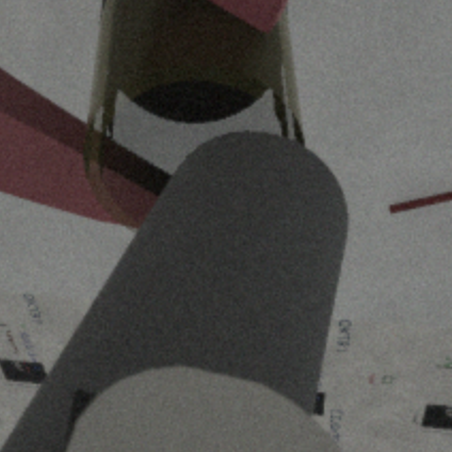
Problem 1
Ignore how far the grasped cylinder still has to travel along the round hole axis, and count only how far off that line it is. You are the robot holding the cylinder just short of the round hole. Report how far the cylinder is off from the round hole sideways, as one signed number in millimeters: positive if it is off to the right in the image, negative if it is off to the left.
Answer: +9.2 mm

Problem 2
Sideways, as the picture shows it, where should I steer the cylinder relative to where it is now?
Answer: Further left

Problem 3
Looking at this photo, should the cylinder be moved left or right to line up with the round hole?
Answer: It should be moved left.

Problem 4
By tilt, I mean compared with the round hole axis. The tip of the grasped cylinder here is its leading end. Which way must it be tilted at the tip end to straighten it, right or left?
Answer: left

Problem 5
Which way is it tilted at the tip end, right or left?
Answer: right

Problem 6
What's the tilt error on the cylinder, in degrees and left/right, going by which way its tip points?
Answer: 14° right

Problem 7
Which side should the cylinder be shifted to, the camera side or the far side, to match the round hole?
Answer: The camera side, 4.8 mm.

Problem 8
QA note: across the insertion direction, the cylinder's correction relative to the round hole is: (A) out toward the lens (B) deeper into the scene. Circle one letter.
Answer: A

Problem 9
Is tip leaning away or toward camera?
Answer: away

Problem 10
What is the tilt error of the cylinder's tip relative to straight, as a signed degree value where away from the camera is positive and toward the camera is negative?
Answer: +16°

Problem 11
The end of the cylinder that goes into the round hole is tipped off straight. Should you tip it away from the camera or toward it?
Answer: toward
